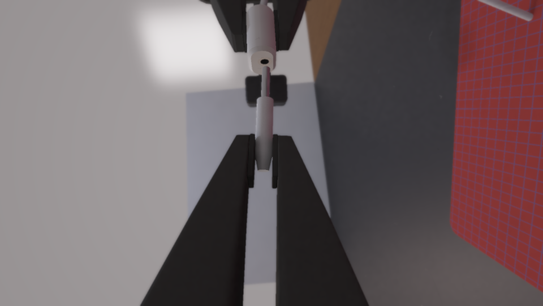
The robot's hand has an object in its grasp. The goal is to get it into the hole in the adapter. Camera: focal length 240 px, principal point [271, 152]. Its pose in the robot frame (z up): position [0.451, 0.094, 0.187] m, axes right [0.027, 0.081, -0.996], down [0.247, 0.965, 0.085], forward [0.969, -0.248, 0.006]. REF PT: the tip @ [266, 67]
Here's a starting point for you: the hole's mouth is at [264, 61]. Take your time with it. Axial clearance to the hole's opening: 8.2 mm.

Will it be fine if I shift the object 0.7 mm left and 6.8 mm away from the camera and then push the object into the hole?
No. Tilt the object's back end 4° right, pivoting on its tip. Then make that move, and guide it straight in.
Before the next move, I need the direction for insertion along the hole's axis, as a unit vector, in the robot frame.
[0.00, -1.00, -0.03]
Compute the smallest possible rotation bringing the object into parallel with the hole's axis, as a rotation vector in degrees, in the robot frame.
[-4, 0, -2]
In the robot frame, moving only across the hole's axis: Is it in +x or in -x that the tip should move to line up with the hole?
+x
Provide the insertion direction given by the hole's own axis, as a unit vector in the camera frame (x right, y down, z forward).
[-0.05, -0.97, 0.25]
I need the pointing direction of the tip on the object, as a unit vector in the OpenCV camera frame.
[0.02, -0.96, 0.27]
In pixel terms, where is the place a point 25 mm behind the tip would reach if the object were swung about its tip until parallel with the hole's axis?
[268, 114]
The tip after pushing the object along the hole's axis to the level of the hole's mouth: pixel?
[265, 53]
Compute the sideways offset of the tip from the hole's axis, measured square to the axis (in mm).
6.8
